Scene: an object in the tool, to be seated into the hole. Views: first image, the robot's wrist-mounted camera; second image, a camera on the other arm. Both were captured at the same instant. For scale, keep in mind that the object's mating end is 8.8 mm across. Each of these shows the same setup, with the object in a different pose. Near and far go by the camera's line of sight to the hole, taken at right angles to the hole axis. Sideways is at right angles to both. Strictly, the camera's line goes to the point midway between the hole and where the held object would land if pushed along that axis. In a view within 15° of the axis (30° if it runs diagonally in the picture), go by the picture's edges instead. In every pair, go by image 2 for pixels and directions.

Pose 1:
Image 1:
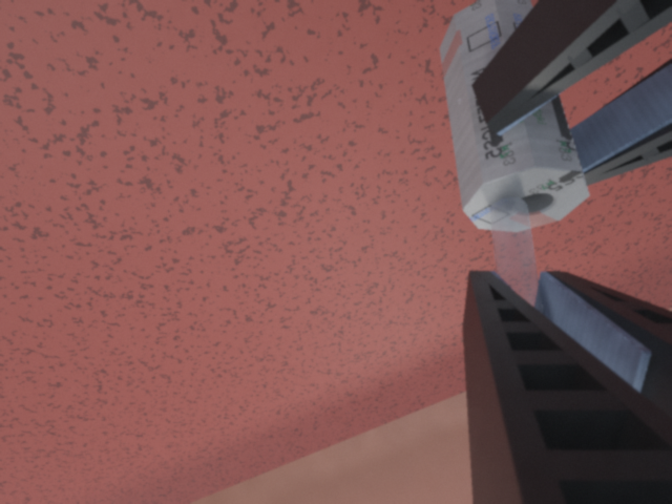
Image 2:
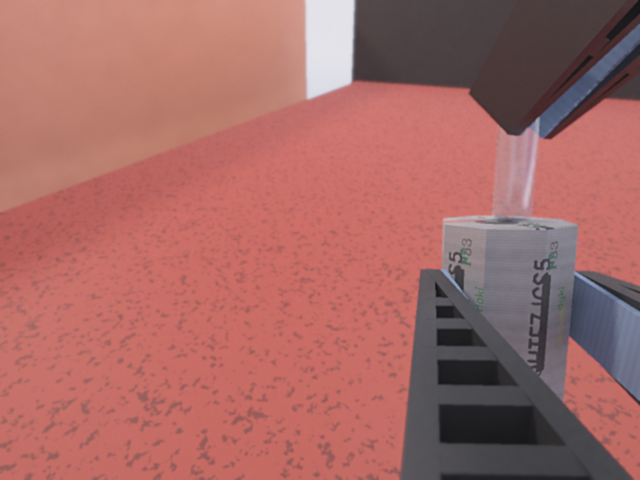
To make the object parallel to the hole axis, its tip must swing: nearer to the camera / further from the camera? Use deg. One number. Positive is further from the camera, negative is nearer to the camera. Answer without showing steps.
3
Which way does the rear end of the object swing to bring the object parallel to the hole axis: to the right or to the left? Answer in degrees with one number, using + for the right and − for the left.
-1
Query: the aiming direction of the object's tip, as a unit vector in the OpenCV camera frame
[-0.03, 0.99, 0.12]

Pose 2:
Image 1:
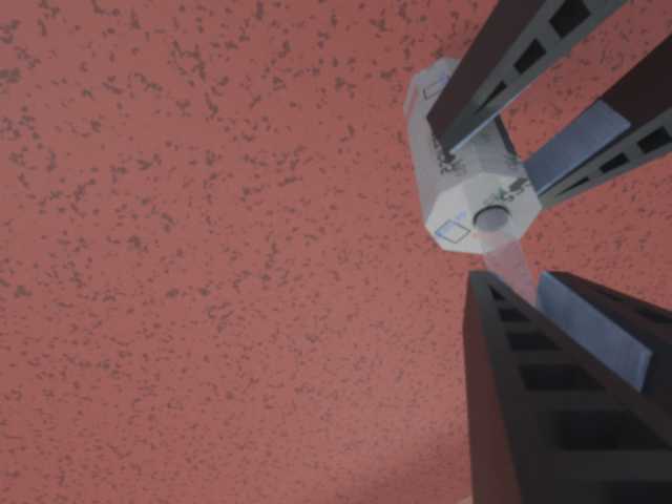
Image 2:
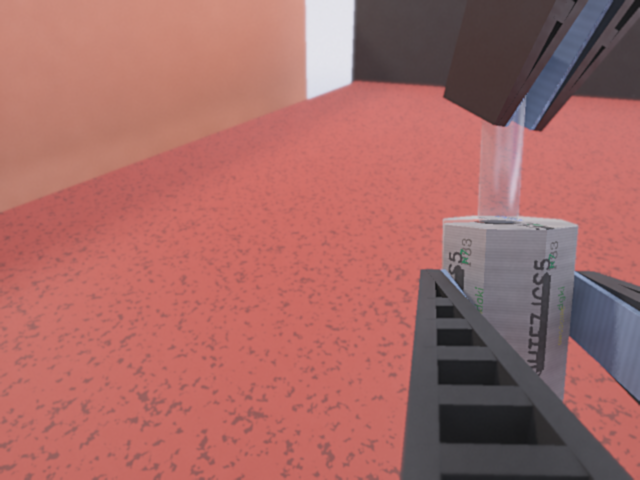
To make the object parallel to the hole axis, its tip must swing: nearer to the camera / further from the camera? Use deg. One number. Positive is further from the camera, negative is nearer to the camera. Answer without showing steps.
0
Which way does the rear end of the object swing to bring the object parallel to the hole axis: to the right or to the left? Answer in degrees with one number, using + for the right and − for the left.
0
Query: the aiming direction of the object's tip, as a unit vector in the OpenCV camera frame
[0.01, 0.99, 0.16]

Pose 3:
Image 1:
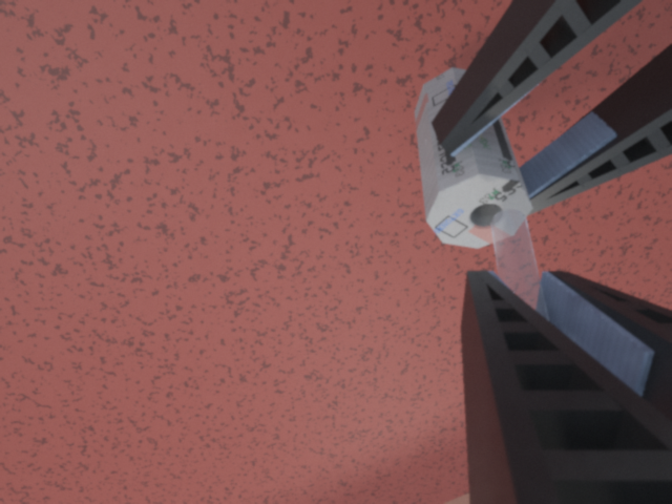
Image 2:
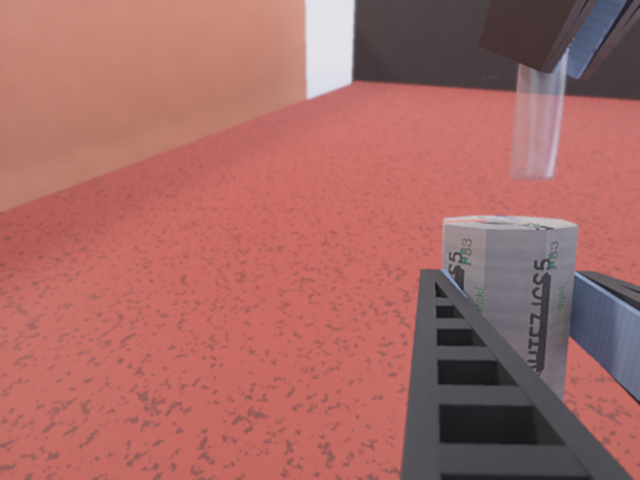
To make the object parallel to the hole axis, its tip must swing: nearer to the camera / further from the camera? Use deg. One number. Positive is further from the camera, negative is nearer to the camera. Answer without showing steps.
4
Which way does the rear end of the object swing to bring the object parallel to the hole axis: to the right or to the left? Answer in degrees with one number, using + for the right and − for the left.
-2
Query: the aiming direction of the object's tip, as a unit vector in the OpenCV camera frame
[-0.04, 0.99, 0.12]
